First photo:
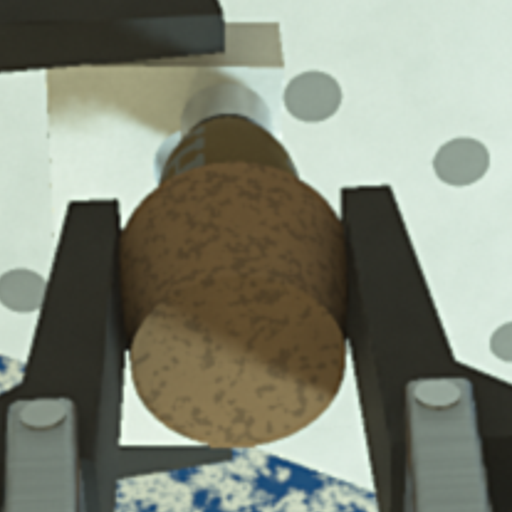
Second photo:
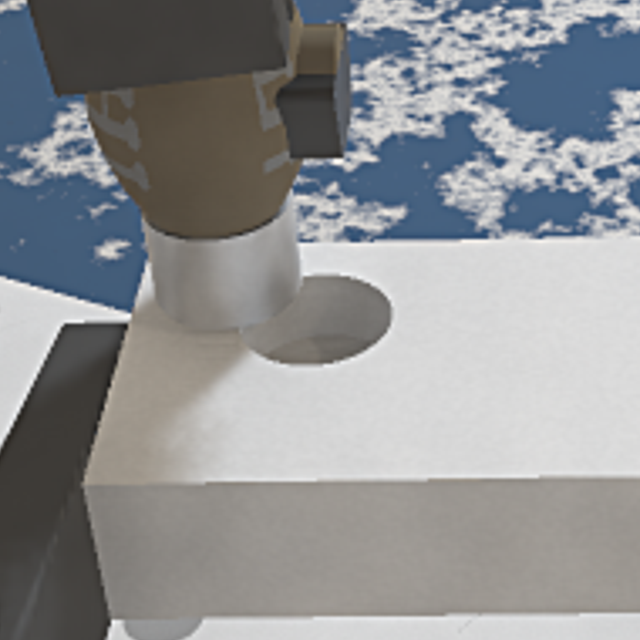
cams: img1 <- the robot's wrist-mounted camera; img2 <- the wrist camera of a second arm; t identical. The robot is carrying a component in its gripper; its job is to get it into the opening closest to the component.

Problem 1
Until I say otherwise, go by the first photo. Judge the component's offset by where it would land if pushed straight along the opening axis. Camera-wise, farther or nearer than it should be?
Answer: Nearer
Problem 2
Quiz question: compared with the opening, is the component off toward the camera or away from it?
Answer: Toward it
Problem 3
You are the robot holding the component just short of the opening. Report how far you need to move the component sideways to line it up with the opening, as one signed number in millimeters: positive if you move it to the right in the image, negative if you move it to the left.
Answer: -4.5 mm
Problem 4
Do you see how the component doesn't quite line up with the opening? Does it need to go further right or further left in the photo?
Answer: It needs to go further left.
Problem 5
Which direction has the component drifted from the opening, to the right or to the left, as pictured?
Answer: It has drifted to the right.
